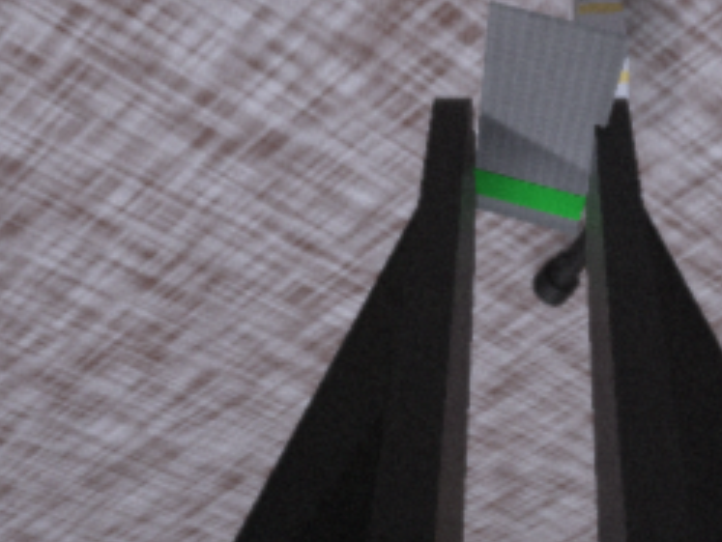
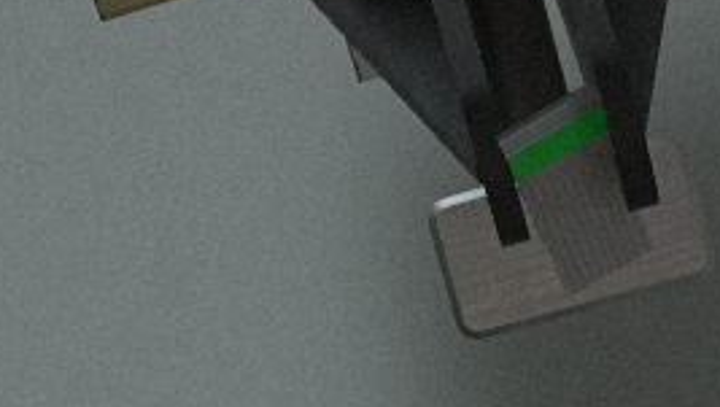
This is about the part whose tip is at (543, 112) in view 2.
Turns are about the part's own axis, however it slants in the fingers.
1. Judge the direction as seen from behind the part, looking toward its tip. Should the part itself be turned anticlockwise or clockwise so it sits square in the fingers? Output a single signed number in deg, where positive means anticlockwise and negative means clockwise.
14
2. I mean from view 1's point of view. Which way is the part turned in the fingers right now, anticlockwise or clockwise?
clockwise
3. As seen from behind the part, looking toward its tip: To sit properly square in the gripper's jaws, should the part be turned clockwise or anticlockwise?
anticlockwise
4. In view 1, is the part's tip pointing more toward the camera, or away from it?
away
